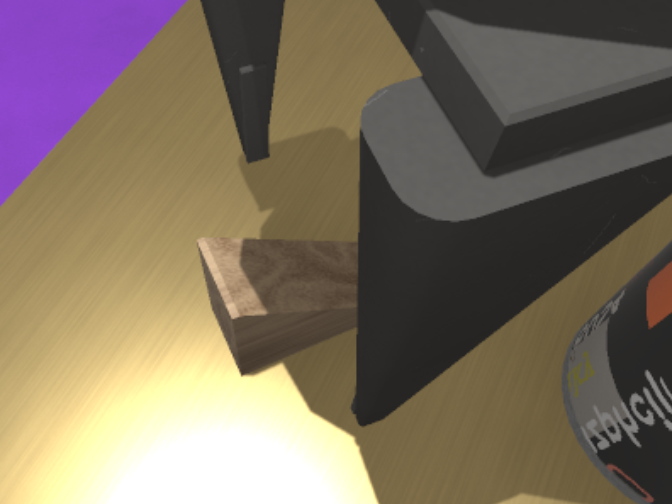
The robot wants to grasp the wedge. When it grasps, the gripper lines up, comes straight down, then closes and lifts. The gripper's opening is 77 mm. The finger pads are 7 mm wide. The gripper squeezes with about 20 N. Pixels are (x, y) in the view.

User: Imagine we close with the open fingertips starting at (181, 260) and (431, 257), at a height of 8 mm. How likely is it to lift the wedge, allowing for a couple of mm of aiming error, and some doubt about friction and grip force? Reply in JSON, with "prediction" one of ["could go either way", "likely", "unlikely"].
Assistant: {"prediction": "unlikely"}
